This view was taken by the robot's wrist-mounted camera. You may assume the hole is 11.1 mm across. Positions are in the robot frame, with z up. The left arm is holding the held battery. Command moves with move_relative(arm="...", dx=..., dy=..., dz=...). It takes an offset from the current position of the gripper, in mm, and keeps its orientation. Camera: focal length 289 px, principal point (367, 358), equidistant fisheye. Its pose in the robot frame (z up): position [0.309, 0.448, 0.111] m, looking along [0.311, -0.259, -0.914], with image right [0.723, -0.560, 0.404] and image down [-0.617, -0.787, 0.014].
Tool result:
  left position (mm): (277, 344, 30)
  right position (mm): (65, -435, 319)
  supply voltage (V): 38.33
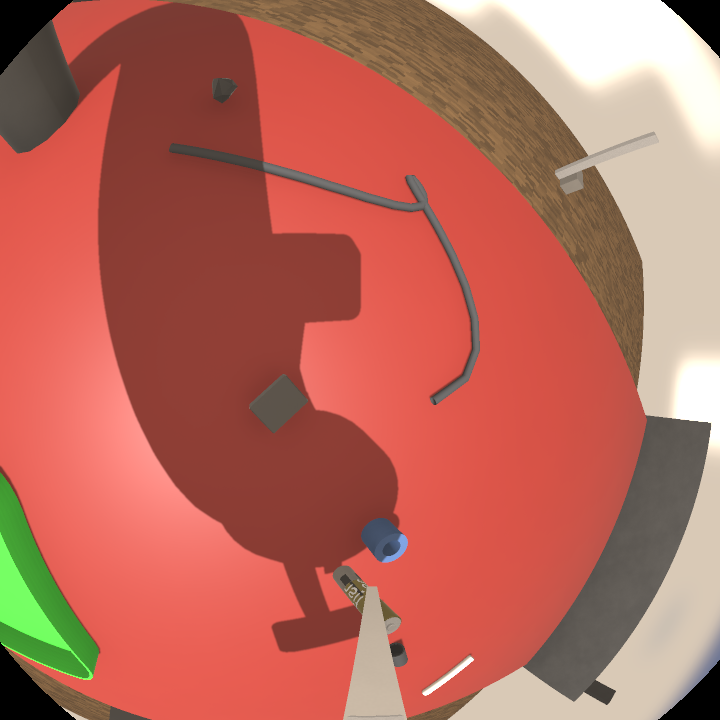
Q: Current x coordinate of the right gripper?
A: 65

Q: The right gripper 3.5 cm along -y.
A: move_relative(arm="right", dx=0, dy=-35, dz=0)

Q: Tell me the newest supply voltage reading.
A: 38.33 V
